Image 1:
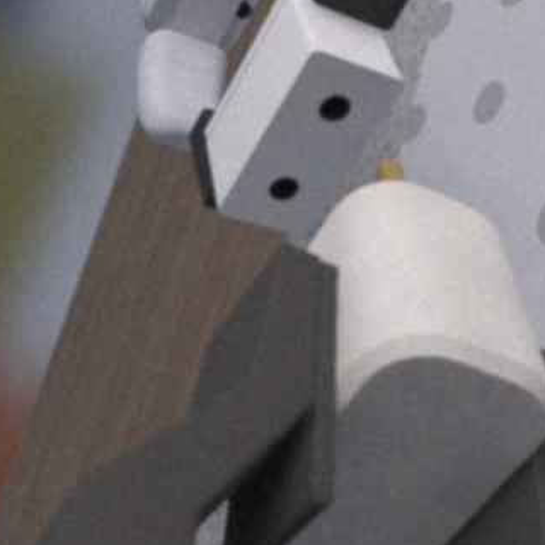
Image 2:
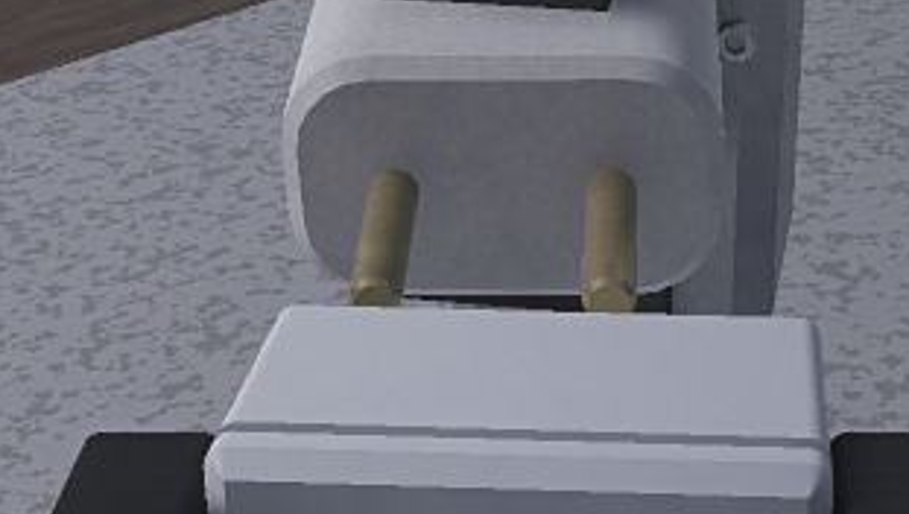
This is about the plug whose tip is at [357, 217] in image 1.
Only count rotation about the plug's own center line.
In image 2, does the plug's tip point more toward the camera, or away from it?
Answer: Toward
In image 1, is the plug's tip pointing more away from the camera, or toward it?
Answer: Away
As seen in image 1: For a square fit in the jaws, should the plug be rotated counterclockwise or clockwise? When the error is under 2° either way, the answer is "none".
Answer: none
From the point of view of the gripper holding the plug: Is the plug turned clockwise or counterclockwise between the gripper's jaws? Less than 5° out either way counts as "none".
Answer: none
